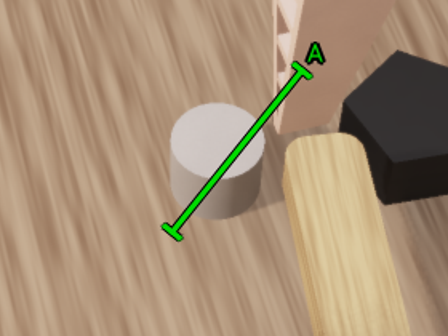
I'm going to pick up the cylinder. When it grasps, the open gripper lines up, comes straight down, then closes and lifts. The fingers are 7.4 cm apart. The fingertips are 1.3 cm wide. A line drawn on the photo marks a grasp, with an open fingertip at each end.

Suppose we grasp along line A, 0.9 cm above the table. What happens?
It's held firmly, and lifts cleanly.
